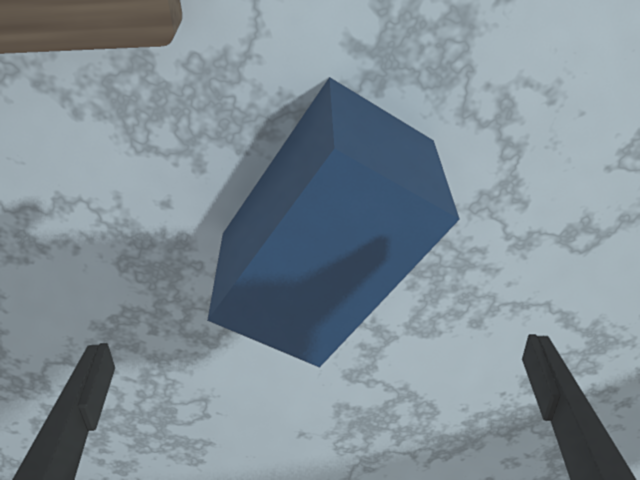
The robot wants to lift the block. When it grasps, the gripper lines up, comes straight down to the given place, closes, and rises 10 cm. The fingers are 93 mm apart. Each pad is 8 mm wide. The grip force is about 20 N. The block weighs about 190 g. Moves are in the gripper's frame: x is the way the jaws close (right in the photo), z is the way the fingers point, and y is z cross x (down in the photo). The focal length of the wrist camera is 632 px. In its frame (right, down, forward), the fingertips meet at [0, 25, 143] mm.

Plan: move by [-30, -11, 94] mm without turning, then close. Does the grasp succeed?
No.

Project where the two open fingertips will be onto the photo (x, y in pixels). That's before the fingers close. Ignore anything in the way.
[84, 121] and [364, 116]

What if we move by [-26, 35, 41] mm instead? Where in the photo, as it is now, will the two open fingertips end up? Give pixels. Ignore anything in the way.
[85, 336] and [384, 329]

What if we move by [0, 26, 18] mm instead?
[148, 370] and [489, 362]
